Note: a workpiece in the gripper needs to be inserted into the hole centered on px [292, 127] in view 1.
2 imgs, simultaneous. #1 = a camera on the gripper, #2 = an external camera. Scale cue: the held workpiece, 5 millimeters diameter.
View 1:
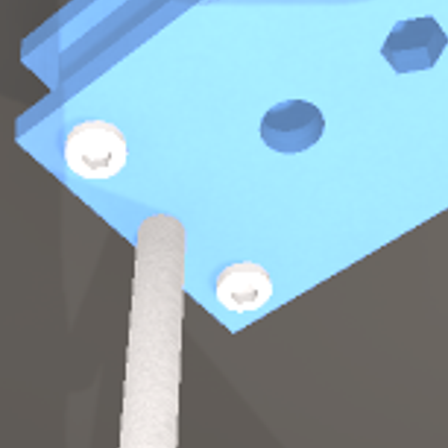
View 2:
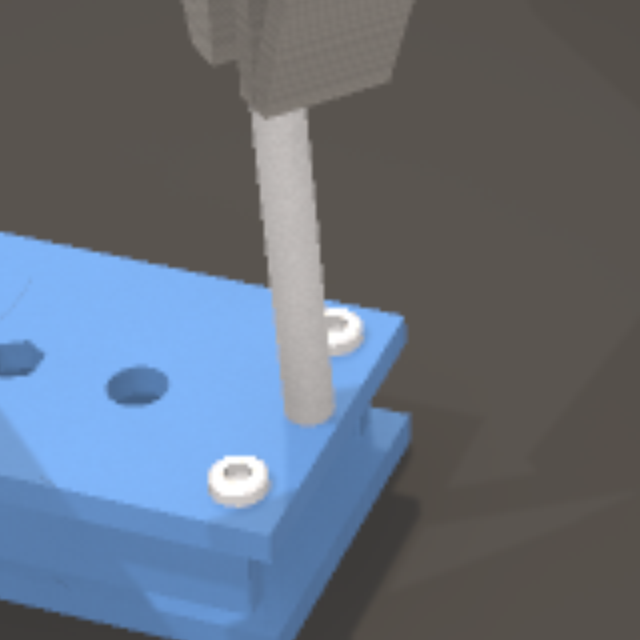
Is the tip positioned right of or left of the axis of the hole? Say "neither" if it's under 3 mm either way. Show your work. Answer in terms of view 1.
Tip at x=161, y=234, hole at x=292, y=127
Gap along the axis ≈ 0.4 mm
Pushed straight in, it lands at x=161, y=231
Its miss has a component of 139.4 px left
Scale that way ≈ 10.03 px/mm
Offset = 139.4 / 10.03 = 13.9 mm
=> left
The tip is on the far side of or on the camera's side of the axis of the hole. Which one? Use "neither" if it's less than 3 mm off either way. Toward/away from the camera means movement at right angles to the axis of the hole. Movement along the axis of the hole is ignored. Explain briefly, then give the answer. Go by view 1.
View 1: tip at x=161, y=234, hole at x=292, y=127
View 2: tip at x=309, y=407, hole at x=137, y=386
Let g be the gap along the axis, d the offset away from view 1's camera, and s the offset to the right in view 1
s ≈ -13.9 mm
In view 1 it looks 8.1 mm out along the axis: 0.6 g + 0.79 d + 0.07 s = 8.1
In view 2 it looks 16.4 mm across the axis (right is positive): 0.88 d - 0.47 s = 16.4
Solving: g = 0.4 mm, d = 11.2 mm
=> far side
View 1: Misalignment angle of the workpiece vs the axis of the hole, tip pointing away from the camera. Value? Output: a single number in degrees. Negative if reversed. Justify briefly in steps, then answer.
If it were straight, the workpiece would be seen about 41° from end-on
It's seen about 38° from end-on
Its rear end leans 41 - 38 = 3° towards the camera, so its tip points away from the camera
=> 3
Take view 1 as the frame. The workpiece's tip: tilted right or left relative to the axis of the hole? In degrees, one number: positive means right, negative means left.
4
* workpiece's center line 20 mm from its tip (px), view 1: x=153, y=367
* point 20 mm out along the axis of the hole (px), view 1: x=313, y=269
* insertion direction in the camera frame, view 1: [-0.03, -0.79, 0.61]
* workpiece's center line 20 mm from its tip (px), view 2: x=294, y=260
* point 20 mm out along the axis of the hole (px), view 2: x=120, y=226
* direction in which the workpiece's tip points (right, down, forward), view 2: [-0.01, 0.77, 0.63]
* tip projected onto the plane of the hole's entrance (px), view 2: x=309, y=410
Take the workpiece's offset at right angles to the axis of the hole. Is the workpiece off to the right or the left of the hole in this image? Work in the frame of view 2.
The right
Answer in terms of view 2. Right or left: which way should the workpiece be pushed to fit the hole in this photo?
It should be pushed to the left.
